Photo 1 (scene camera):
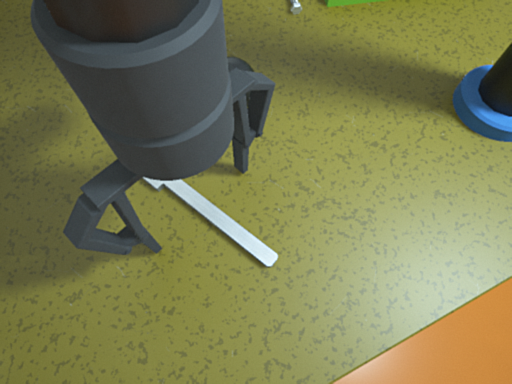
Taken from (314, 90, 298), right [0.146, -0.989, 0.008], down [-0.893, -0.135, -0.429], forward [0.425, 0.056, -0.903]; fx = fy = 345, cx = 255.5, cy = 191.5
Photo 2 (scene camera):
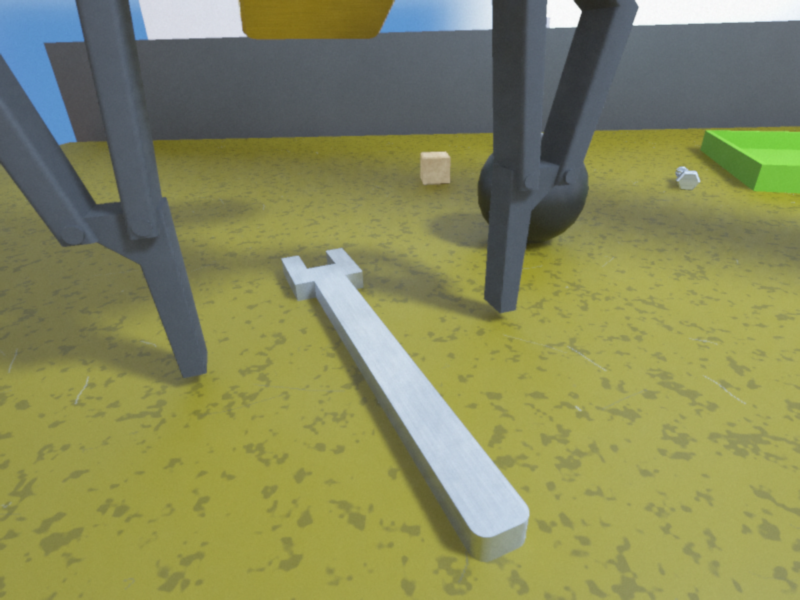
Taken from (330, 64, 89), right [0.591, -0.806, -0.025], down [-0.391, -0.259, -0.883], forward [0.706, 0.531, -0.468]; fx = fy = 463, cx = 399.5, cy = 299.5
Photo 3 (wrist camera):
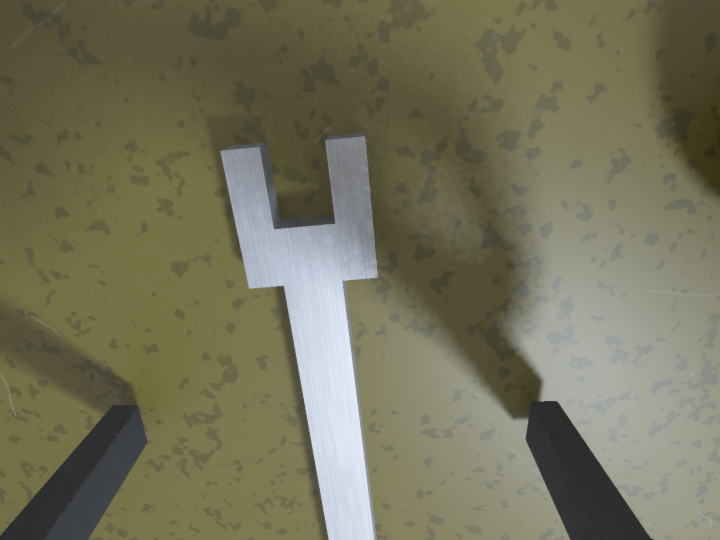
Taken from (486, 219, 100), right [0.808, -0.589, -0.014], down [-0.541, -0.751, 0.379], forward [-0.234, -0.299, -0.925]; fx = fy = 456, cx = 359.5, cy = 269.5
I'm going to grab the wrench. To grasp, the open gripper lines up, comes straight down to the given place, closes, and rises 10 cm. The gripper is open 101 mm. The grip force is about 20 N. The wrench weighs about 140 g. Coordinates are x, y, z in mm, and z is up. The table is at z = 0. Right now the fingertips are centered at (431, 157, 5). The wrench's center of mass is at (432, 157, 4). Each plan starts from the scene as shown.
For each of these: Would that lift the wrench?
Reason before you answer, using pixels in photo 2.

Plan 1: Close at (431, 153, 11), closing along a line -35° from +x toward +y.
Open fingertips: (208, 350) and (501, 294)
Their height above the table: 11 mm
Way in: clear.
Between the pads: nothing. They close 3 mm short of it.
Answer: No.

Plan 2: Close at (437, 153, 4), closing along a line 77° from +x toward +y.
Open fingertips: (305, 283) and (494, 398)
Their height above the table: 4 mm
Way in: a finger hits the wrench at (299, 270).
Answer: No.

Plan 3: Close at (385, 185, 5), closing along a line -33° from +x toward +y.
Open fingertips: (0, 412) and (353, 336)
Their height above the table: 5 mm
Way in: a finger hits the wrench at (366, 318).
Answer: No.

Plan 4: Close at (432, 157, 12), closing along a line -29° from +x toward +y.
Open fingertips: (204, 348) and (485, 281)
Their height above the table: 12 mm
Way in: clear.
Between the pads: nothing. They close 5 mm short of it.
Answer: No.
